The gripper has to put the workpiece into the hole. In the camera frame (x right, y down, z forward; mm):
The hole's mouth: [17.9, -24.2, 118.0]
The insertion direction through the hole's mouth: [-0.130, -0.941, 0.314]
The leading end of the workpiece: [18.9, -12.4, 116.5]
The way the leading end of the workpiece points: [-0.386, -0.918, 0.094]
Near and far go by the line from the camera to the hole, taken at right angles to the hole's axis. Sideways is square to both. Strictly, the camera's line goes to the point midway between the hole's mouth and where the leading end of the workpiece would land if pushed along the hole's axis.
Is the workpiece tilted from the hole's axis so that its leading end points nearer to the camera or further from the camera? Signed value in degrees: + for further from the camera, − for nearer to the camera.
-15
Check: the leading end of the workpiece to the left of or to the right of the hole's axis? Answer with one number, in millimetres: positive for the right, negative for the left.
-1.1
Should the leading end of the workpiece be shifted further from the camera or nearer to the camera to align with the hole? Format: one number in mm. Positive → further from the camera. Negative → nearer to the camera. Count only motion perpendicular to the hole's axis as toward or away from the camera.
-2.1
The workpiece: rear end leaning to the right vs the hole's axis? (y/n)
yes
